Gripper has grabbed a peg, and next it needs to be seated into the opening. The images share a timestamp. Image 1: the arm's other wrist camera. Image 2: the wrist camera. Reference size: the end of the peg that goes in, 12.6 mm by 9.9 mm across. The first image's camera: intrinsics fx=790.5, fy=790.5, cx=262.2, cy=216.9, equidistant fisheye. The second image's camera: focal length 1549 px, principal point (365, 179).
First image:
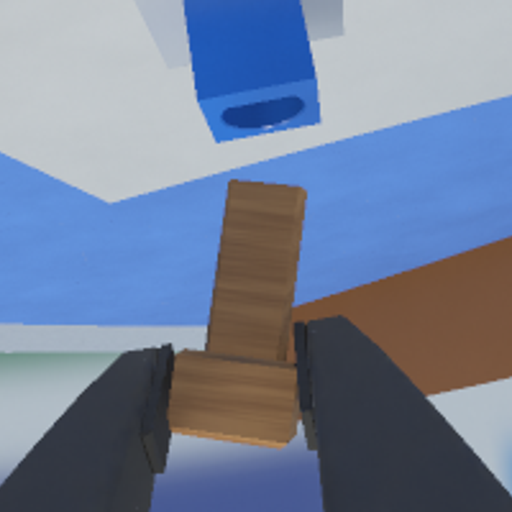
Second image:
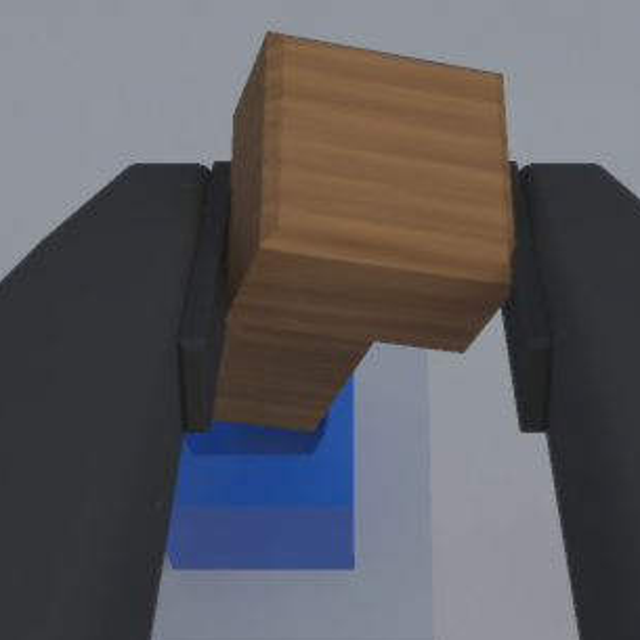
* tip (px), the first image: (267, 188)
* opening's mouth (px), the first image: (263, 112)
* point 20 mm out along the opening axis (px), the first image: (282, 226)
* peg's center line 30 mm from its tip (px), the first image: (242, 378)
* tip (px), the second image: (256, 387)
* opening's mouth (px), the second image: (254, 410)
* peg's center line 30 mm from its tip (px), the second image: (354, 215)
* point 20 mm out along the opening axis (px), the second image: (240, 324)
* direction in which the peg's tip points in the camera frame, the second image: [-0.29, 0.52, 0.80]
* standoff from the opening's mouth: 14.4 mm
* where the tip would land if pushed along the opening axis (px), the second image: (265, 444)
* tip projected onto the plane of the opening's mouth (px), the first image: (253, 105)
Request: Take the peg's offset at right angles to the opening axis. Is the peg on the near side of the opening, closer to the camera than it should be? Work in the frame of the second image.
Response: Yes
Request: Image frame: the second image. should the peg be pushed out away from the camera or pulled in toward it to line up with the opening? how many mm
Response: pushed out away from the camera, 3.7 mm
